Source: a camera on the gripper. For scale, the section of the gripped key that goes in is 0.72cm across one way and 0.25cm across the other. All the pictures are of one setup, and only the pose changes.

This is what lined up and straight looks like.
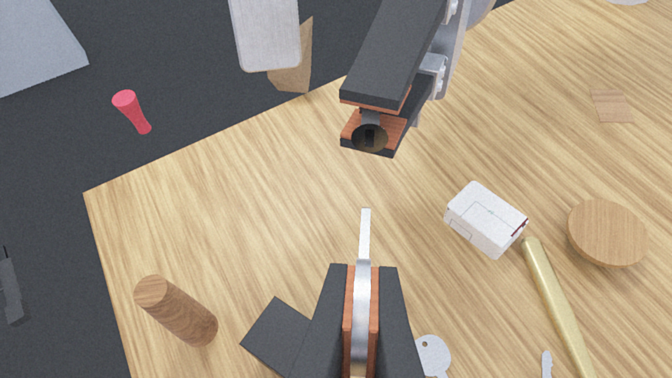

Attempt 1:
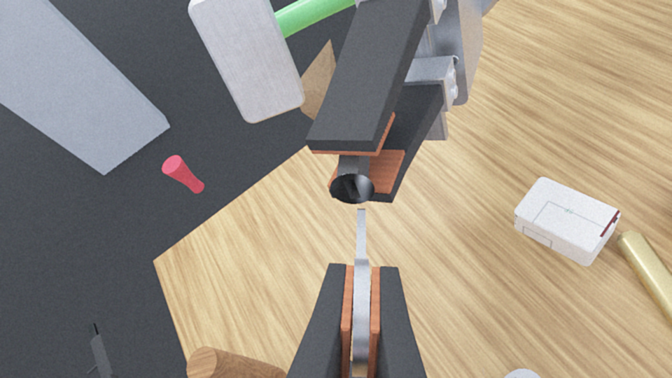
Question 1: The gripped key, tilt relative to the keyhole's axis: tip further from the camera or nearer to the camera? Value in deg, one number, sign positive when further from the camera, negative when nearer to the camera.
+2

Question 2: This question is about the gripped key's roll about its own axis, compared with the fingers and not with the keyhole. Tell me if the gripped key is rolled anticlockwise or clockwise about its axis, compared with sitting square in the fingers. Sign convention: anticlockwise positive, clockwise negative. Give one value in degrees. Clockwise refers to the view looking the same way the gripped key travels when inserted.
0

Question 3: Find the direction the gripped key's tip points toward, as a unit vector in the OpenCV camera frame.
[0.05, -0.71, 0.71]

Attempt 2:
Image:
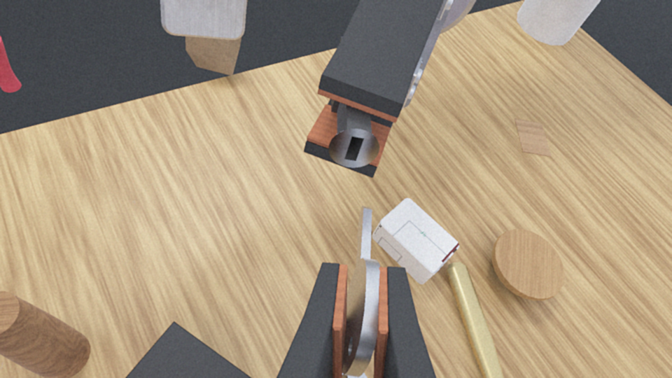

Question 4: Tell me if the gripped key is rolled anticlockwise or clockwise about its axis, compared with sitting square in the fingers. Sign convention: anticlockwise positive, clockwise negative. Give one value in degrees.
-13

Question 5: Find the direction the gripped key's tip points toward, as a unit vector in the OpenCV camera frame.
[0.09, -0.72, 0.68]

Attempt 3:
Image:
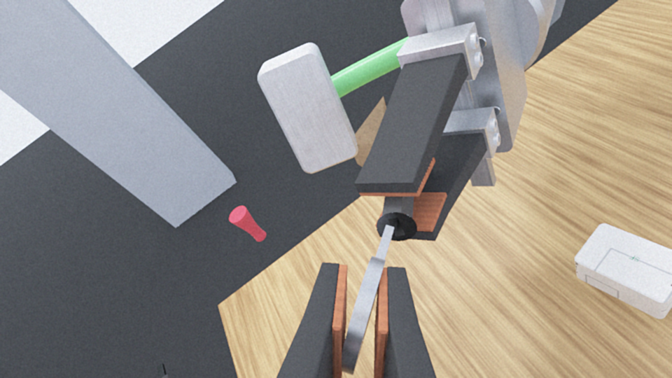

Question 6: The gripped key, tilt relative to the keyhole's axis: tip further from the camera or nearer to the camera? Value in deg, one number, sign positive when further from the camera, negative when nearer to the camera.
+7

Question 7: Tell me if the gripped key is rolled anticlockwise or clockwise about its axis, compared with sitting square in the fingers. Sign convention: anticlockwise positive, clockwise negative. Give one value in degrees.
-7

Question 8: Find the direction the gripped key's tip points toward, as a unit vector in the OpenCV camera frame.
[0.29, -0.51, 0.81]

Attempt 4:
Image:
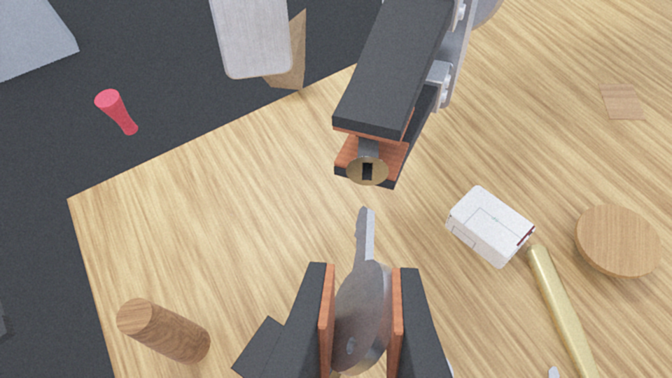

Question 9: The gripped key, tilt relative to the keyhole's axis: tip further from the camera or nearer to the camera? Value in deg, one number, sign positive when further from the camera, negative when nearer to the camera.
+2

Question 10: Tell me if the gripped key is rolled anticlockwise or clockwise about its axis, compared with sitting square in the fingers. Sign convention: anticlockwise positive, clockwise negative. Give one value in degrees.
-31

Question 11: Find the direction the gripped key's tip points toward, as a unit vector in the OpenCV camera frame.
[0.09, -0.72, 0.68]

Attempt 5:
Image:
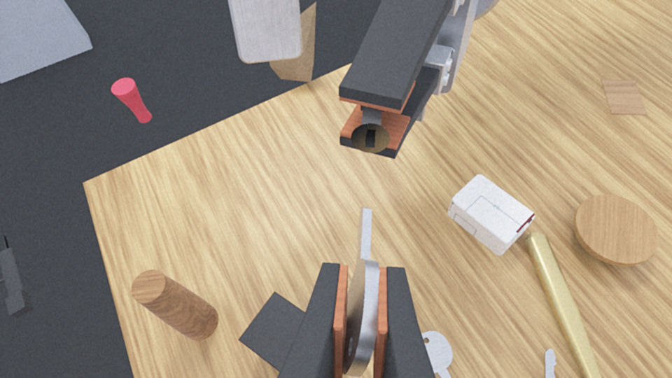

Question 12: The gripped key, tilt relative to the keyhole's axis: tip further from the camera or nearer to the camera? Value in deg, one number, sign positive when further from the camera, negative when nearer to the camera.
+2

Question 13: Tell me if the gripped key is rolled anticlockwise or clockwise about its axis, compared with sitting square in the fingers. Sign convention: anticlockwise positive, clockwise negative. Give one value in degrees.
-12

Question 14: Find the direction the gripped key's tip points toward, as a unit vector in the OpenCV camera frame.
[0.09, -0.72, 0.68]

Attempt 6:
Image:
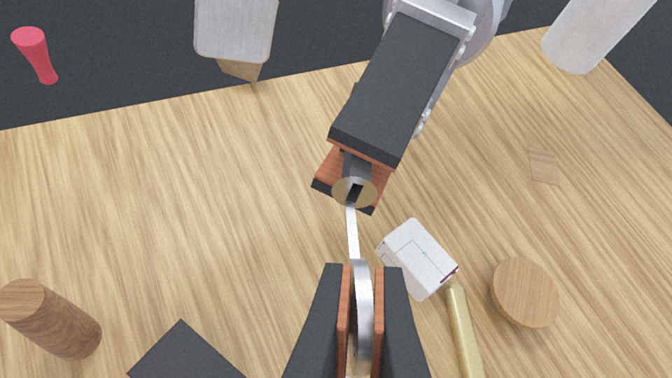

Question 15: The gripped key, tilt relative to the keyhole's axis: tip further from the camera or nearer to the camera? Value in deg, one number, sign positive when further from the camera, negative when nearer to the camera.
-1

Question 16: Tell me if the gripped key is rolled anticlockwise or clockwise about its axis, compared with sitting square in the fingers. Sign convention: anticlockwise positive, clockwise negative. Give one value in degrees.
-4

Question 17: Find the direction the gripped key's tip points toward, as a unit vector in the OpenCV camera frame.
[-0.05, -0.75, 0.66]

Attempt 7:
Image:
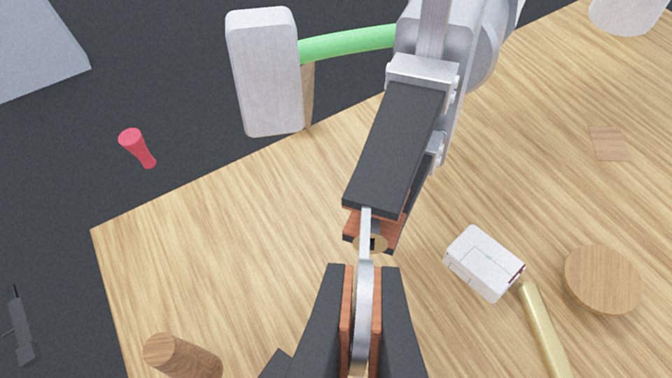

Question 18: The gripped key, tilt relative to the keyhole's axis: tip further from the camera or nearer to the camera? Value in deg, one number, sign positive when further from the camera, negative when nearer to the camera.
+1

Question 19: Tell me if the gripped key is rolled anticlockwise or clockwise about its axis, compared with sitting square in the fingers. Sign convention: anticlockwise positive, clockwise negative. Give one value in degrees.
-4

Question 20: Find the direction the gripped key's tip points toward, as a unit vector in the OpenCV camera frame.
[0.09, -0.72, 0.68]
